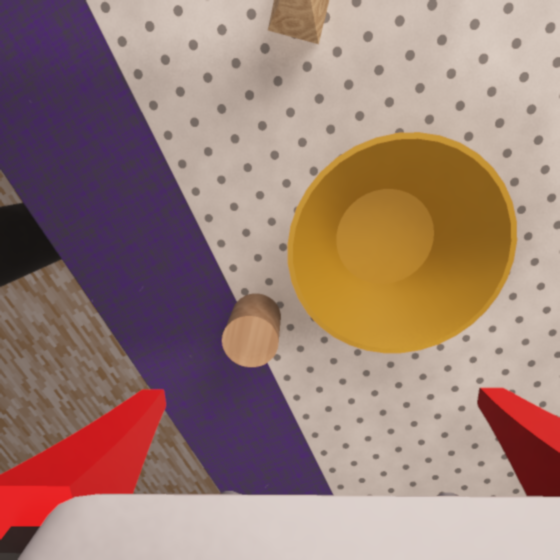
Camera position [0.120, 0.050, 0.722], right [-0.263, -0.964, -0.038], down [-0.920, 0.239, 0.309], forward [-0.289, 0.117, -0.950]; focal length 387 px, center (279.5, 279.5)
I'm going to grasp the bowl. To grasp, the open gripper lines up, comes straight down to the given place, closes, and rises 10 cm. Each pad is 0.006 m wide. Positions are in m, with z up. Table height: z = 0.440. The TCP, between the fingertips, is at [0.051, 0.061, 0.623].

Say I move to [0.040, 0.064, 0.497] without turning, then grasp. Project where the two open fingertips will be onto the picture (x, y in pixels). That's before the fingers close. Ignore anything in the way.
[231, 292] and [383, 290]

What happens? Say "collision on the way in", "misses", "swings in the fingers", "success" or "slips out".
misses

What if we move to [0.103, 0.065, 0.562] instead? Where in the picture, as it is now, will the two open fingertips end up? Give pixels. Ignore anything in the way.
[159, 207] and [386, 200]

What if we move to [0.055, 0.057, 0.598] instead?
[193, 344] and [456, 340]

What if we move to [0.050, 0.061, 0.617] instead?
[172, 389] and [469, 387]

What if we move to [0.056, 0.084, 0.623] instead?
[92, 400] and [398, 398]

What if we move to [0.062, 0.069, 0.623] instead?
[129, 371] and [447, 369]

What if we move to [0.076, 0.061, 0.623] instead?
[134, 324] and [467, 320]

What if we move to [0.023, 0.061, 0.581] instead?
[219, 394] and [441, 392]
